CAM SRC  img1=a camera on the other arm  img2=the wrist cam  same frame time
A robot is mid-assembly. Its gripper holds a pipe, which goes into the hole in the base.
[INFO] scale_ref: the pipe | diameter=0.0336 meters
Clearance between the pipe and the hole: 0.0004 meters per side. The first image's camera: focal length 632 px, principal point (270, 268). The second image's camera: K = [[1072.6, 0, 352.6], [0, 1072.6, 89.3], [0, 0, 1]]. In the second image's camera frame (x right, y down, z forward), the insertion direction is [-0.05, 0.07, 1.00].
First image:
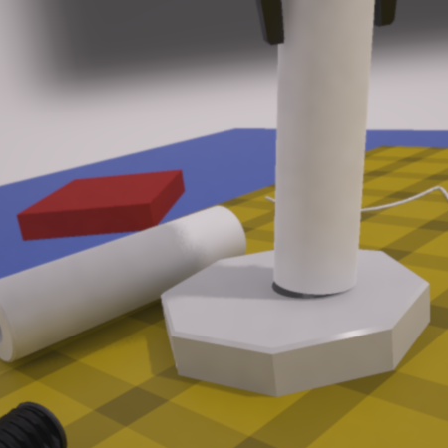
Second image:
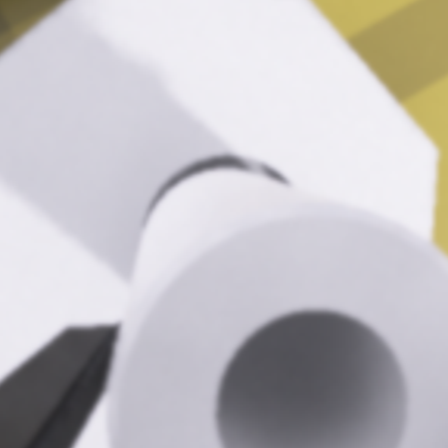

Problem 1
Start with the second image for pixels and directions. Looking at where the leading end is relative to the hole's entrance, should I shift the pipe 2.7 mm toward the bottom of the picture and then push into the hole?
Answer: No. That move goes the wrong way. Tilt the pipe's rear end 7 degrees to the left, pivoting on its leading end. Move the pipe 2.7 mm toward the top of the picture. Then guide it straight in.
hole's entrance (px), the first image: (313, 282)
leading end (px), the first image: (314, 279)
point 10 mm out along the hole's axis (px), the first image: (311, 259)
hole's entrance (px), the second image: (227, 239)
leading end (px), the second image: (225, 253)
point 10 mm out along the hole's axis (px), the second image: (224, 242)
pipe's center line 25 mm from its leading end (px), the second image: (233, 267)
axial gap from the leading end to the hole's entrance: 2.2 mm
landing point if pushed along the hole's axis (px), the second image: (226, 252)
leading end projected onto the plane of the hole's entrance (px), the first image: (315, 284)
